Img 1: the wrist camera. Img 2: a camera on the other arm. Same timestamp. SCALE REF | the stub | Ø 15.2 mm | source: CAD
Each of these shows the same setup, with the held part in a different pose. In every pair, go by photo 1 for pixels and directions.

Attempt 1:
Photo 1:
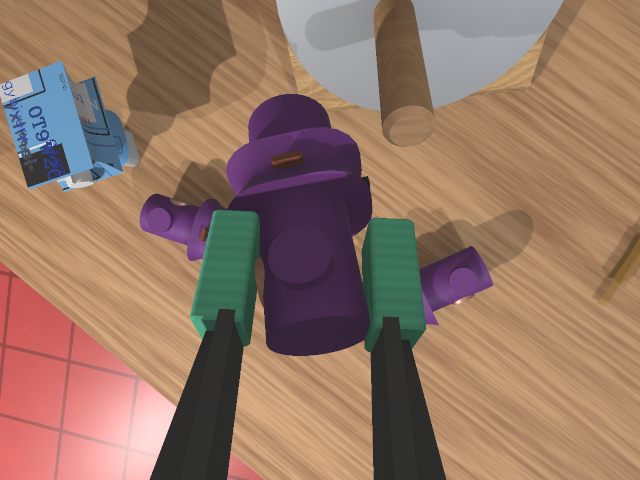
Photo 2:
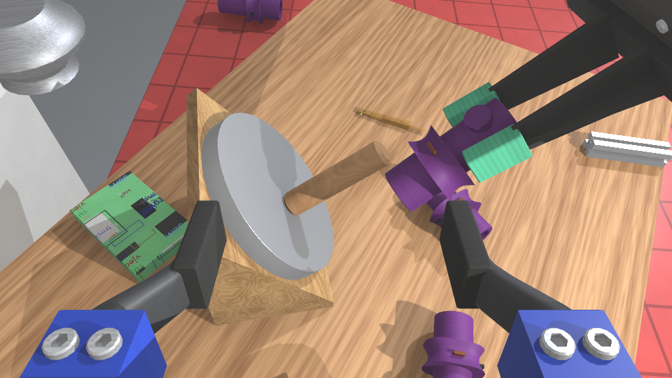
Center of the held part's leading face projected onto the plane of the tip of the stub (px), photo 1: [289, 123]

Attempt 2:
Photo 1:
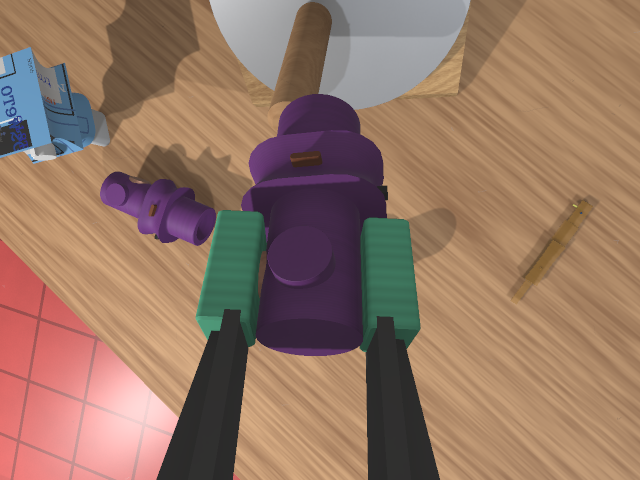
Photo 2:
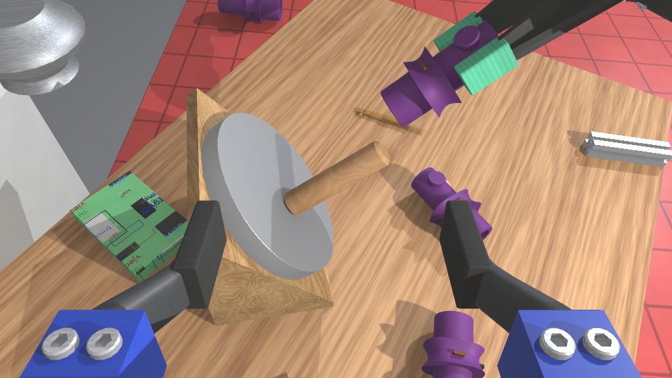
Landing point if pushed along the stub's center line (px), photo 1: [325, 94]

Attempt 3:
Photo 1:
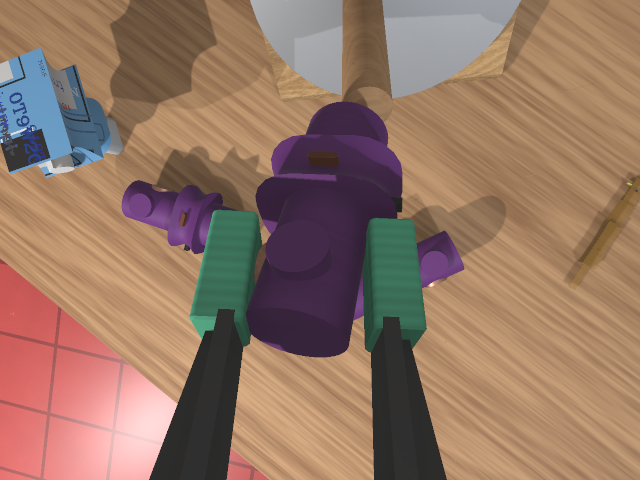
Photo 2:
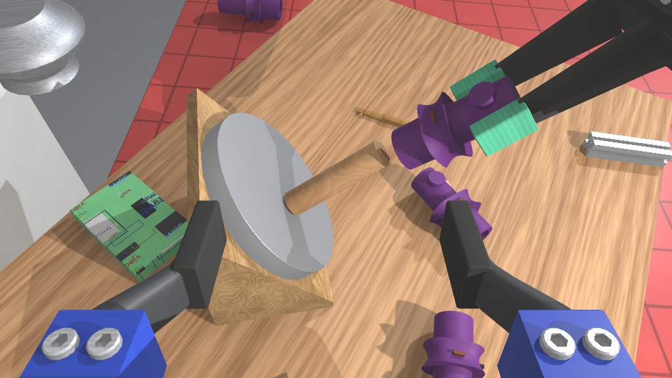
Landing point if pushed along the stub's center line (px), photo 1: [347, 113]

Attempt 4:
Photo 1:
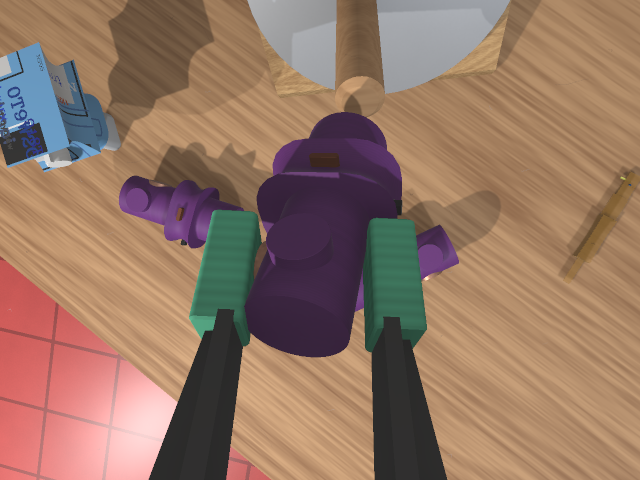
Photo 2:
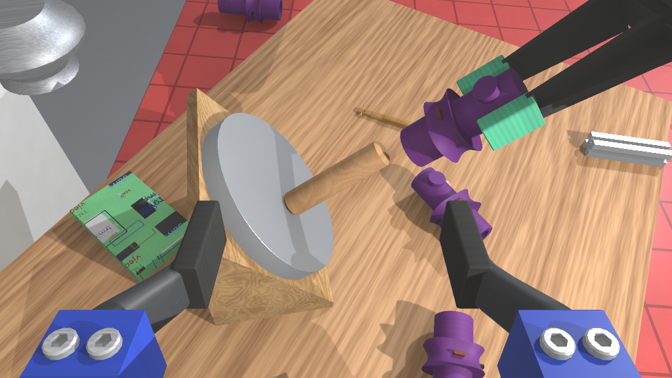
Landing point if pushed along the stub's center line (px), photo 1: [347, 115]

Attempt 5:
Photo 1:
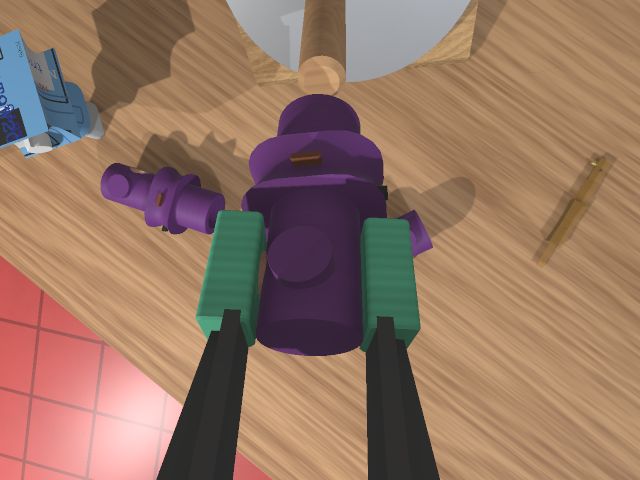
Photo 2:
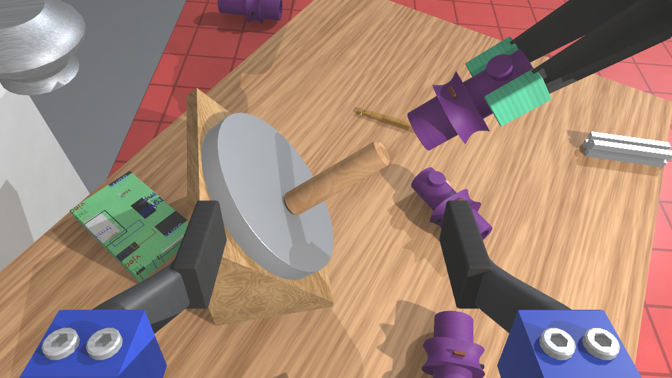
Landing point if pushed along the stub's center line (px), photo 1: [321, 82]
